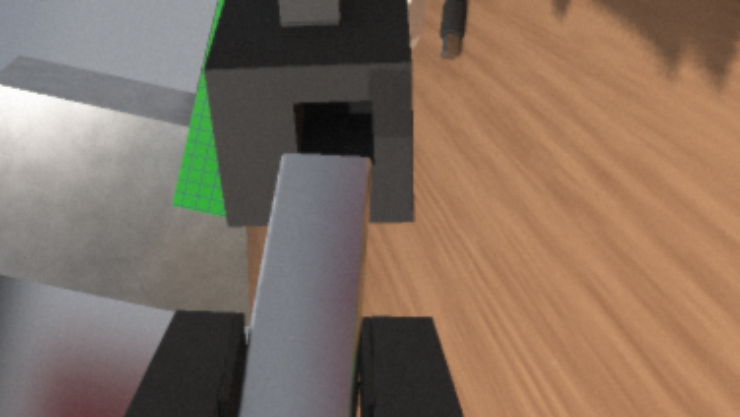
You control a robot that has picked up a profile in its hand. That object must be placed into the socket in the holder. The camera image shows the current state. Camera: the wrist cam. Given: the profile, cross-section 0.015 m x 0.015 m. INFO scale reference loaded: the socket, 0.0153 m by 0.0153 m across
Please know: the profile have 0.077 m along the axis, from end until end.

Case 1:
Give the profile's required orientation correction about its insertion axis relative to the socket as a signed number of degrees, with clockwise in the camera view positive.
-4.2°

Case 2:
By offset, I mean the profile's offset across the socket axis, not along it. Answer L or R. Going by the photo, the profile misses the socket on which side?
L

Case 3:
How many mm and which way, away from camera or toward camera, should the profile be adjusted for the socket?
7.2 mm away from the camera.

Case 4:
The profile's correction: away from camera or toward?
Away from the camera.

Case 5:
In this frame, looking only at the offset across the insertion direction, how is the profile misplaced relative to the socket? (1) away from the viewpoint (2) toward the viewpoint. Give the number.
2

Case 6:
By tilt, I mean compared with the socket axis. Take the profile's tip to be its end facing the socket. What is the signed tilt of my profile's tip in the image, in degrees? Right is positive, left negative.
1.9°

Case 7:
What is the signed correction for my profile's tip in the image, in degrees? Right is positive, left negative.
-1.9°

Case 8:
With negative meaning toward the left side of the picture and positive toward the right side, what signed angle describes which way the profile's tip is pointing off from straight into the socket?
+1.9°
